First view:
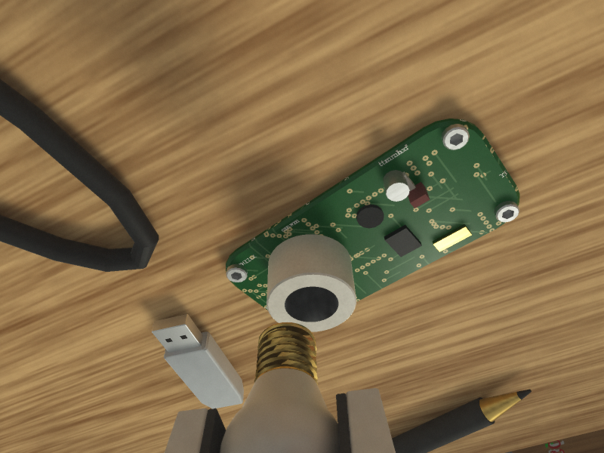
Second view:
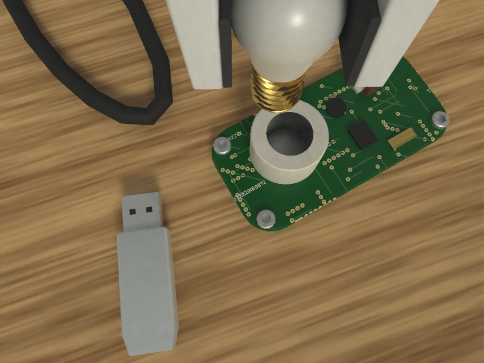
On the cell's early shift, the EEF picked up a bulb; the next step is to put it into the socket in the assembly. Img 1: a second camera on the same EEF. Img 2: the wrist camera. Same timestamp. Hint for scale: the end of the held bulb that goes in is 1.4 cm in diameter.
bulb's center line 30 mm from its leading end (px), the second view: (287, 5)
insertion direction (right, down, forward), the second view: [-0.01, 0.26, 0.96]

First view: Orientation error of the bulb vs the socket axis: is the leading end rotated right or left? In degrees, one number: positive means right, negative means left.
1

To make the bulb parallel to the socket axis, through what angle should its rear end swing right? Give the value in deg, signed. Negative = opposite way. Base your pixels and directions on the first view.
1
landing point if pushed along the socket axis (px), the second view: (271, 116)

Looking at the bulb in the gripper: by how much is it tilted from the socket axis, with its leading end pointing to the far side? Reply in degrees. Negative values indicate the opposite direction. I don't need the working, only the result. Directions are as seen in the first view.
7

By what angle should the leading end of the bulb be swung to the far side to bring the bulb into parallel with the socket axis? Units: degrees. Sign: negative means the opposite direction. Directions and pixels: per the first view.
-7
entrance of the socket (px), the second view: (289, 133)
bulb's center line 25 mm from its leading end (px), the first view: (284, 436)
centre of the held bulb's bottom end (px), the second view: (275, 92)
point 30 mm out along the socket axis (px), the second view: (305, 83)

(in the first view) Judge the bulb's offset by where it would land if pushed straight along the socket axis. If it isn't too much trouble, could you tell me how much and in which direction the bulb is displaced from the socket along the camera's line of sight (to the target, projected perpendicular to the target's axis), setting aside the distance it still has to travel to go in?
4.8 mm toward the camera

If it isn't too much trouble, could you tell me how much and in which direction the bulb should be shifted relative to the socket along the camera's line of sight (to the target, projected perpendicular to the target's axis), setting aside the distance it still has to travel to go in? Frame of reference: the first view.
4.8 mm away from the camera
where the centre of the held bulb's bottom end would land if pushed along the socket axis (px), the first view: (287, 293)
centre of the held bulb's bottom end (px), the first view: (287, 341)
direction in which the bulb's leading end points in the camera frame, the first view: [0.00, -0.56, 0.83]
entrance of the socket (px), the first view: (311, 304)

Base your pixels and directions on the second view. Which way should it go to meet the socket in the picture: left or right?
Right
